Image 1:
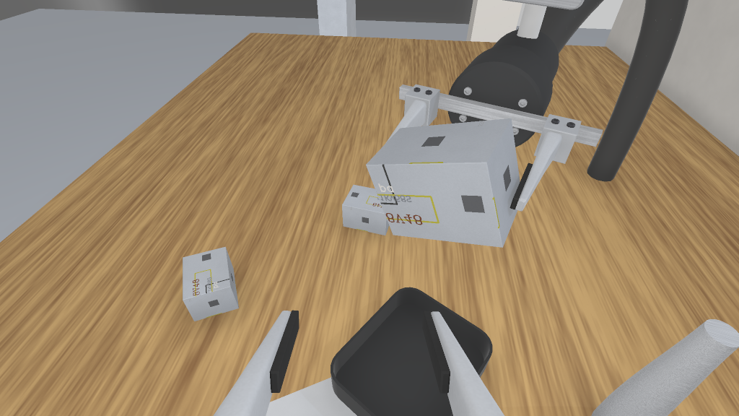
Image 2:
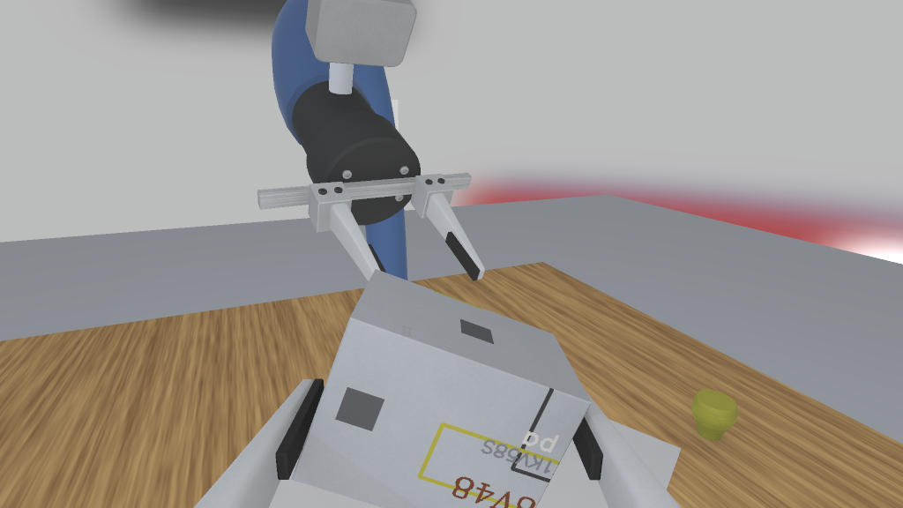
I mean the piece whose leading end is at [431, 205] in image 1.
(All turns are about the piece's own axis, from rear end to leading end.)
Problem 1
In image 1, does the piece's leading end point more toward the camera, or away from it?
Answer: Toward
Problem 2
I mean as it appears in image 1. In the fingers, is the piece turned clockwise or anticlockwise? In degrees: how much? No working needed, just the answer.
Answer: 21° anticlockwise
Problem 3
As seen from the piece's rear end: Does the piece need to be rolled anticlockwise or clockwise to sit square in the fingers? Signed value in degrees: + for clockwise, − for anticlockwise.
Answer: -21
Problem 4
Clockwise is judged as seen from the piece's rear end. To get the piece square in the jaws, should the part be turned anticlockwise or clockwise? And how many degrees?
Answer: 21° anticlockwise
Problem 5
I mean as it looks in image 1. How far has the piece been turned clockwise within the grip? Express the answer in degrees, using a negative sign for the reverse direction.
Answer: -21
